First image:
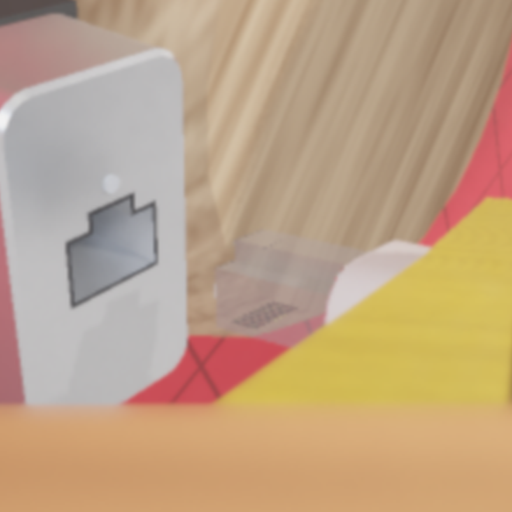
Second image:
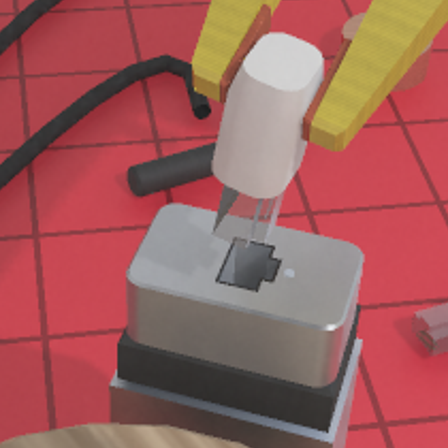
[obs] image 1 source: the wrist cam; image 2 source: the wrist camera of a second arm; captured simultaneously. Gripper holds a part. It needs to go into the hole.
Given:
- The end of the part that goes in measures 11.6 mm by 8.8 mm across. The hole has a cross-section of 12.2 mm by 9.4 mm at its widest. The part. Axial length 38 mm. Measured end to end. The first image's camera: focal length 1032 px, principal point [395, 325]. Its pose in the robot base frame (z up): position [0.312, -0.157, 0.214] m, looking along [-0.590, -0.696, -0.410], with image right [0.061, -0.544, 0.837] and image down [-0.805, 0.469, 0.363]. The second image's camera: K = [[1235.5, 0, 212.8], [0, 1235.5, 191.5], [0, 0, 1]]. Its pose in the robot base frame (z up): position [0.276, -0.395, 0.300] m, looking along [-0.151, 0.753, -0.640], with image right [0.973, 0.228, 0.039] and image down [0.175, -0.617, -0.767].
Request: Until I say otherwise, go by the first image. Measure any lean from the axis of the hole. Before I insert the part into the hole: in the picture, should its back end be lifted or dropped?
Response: Dropped

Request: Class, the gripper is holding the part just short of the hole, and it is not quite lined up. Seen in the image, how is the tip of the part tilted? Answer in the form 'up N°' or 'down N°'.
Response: down 8°

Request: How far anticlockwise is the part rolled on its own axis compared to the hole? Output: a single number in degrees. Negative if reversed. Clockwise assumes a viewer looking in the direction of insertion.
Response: -8

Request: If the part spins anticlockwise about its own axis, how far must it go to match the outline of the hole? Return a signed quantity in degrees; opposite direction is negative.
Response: 8

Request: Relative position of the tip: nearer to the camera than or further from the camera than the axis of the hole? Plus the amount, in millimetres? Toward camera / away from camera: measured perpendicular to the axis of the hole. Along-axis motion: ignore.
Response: 4.2 mm further

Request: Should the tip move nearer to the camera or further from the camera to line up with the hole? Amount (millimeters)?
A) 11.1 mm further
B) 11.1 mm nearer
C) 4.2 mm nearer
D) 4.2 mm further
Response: C

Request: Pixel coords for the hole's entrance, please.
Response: [114, 253]

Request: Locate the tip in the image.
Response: [247, 282]

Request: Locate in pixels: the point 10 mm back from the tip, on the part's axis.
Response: [325, 301]

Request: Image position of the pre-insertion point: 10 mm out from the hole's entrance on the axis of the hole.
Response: [182, 284]

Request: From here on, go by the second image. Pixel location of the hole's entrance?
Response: [245, 263]

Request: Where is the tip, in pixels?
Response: [241, 223]

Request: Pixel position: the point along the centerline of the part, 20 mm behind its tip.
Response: [262, 143]

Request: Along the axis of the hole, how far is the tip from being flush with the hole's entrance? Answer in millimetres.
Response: 14.7 mm

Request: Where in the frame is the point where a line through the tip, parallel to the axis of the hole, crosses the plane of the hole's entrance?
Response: [237, 281]

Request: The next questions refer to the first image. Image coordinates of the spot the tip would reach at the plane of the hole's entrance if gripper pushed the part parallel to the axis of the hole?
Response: [148, 238]

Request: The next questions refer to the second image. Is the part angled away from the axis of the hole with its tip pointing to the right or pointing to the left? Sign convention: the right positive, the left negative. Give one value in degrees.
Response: -7
